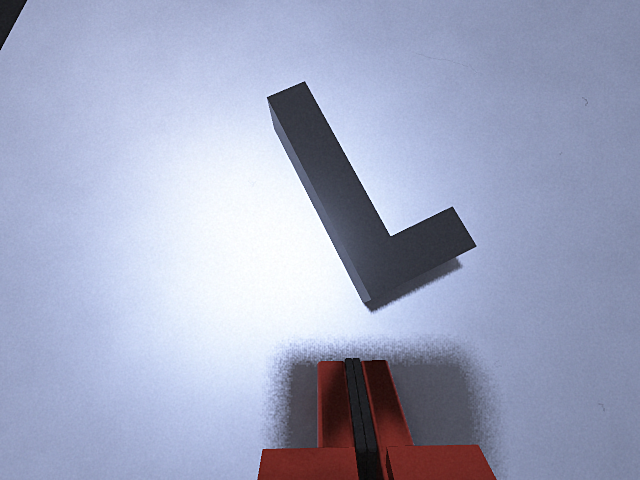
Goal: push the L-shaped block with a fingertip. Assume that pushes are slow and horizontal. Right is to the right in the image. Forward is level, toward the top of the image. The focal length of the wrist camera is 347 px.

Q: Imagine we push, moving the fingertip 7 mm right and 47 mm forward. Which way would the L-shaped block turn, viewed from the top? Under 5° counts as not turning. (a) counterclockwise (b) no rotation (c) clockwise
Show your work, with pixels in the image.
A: The push goes from (351, 388) to (368, 244).
In the image, it goes mostly up.
The center of mass is at (354, 205).
The push's line passes right of the center of mass.
Pushing up, right of the center of mass, turns it counterclockwise.
Answer: a

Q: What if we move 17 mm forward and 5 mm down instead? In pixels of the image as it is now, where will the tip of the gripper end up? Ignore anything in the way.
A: (349, 333)

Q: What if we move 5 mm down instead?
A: (350, 385)

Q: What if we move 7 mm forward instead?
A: (351, 364)

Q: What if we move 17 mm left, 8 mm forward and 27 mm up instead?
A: (291, 374)

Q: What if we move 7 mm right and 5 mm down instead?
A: (371, 386)
